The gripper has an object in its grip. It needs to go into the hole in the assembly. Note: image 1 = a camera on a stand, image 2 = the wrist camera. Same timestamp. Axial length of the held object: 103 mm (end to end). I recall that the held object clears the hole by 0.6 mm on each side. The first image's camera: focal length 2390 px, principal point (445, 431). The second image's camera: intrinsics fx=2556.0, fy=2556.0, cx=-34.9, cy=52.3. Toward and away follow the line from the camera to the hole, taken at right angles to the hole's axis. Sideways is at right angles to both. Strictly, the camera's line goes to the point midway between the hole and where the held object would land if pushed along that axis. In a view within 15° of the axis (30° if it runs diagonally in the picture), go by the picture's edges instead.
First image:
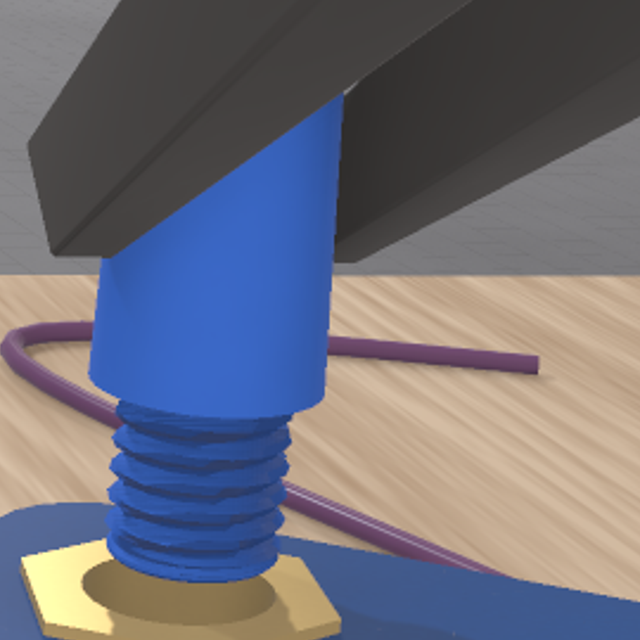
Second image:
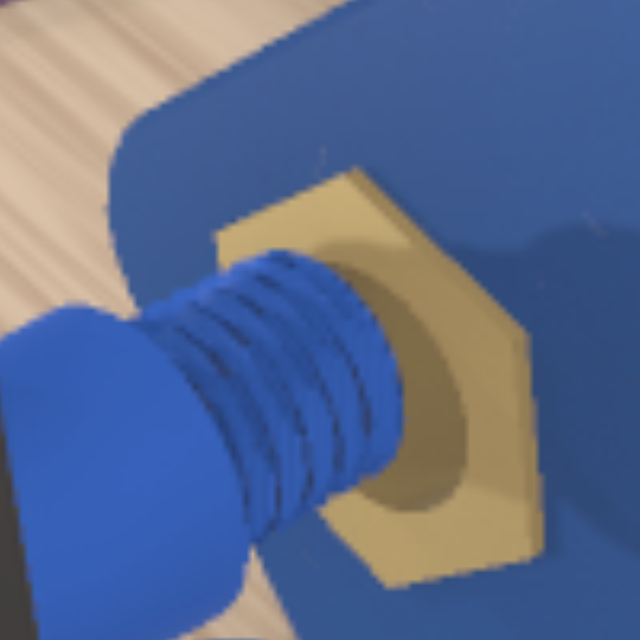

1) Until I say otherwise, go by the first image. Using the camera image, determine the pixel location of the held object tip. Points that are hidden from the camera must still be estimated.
(192, 553)

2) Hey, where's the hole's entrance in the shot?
(179, 588)

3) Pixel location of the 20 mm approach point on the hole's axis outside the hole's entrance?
(198, 371)

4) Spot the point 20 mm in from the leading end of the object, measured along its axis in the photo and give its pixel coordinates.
(211, 338)

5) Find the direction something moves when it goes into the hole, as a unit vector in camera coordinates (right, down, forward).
[-0.11, 0.95, 0.29]

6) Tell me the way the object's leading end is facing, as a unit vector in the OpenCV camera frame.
[-0.11, 0.95, 0.29]

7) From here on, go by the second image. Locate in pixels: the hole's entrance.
(366, 388)

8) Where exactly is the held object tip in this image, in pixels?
(320, 360)

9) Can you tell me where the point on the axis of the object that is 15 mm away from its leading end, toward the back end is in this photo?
(142, 457)

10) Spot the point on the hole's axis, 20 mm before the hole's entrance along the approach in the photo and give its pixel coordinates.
(129, 520)

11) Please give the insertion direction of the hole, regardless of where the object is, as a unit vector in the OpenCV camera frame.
[0.79, -0.33, 0.53]

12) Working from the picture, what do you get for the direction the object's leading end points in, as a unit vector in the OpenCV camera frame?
[0.79, -0.33, 0.53]

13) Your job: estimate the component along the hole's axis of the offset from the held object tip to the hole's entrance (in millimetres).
2.3

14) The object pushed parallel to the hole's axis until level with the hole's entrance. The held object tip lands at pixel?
(345, 346)

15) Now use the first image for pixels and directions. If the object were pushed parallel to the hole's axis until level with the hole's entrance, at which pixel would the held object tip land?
(190, 577)

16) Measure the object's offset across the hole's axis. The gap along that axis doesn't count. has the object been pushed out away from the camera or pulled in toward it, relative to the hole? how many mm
pushed out away from the camera, 2.8 mm
